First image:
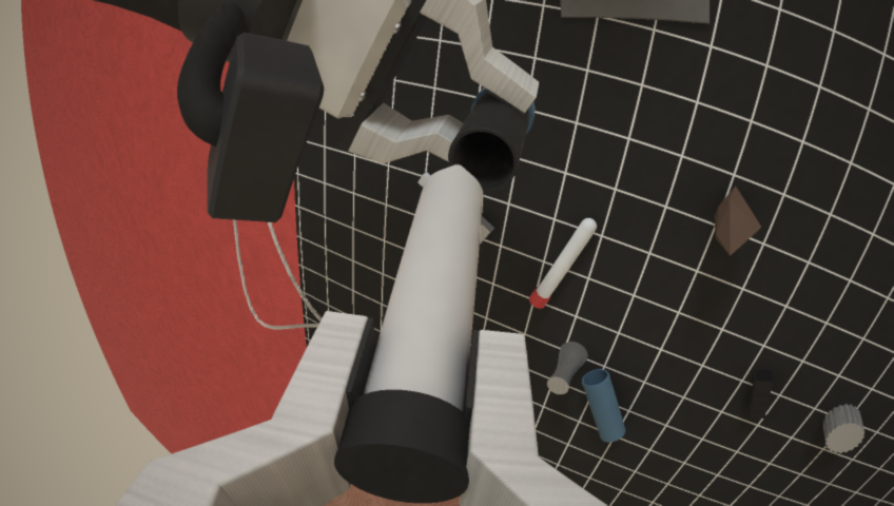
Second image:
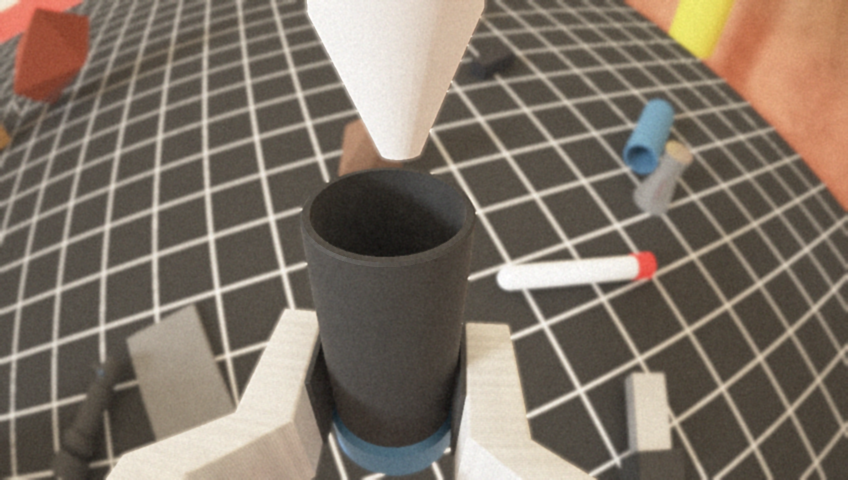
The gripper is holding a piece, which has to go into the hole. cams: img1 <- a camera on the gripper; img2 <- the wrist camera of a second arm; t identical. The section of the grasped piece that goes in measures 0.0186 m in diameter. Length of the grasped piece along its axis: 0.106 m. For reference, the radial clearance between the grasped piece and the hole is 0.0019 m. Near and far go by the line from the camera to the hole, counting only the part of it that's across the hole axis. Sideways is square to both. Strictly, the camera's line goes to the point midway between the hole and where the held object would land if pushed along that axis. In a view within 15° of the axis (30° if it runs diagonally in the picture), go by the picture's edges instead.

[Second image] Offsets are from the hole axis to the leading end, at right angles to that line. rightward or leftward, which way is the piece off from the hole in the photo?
rightward
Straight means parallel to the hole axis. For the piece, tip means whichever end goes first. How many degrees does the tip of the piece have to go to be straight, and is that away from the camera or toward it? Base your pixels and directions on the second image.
7°, away from the camera
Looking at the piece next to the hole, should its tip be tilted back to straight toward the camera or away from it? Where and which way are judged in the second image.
Its tip should be tilted back away from the camera.
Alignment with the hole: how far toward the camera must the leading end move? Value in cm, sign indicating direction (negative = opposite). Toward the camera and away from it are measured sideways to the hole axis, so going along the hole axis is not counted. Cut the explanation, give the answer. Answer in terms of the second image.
-0.6
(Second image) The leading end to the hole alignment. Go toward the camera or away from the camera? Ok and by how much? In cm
Away, 0.6 cm
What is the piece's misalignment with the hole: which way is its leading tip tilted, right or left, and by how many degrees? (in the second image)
Right, 2 degrees
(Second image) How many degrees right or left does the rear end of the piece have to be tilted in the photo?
2° right.
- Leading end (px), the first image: (457,170)
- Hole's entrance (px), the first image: (482,161)
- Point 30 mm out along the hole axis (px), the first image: (465,202)
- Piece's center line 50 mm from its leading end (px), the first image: (439,263)
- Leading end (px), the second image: (400,153)
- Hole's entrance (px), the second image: (387,207)
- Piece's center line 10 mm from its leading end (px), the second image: (397,68)
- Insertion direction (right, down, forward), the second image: [-0.04, 0.79, 0.61]
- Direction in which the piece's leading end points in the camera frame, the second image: [0.01, 0.86, 0.51]
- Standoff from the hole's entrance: 1.2 cm
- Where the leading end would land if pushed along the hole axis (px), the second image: (400,233)
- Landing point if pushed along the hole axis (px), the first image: (464,156)
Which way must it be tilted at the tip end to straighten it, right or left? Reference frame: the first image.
right
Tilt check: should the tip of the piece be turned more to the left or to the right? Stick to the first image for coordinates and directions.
right
